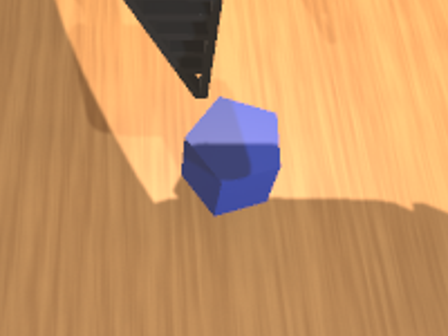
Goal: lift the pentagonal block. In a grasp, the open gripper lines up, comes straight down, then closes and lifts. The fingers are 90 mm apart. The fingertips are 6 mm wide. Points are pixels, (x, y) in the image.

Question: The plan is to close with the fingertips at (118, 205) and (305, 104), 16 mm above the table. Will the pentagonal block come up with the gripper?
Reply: Yes.
